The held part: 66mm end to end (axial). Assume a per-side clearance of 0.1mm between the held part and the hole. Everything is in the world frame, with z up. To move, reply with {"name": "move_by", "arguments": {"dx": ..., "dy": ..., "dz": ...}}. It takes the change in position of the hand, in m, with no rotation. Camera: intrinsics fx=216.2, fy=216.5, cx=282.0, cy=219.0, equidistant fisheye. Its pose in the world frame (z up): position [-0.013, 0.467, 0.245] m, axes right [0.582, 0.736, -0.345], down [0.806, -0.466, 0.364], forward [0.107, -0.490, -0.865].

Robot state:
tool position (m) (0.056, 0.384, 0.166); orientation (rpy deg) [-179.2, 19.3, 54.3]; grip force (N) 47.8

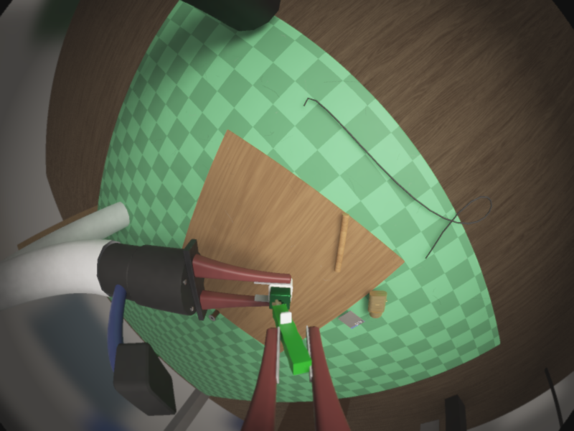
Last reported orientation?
[-179.2, 19.3, 54.3]
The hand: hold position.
{"name": "move_by", "arguments": {"dx": 0.000, "dy": 0.000, "dz": 0.000}}
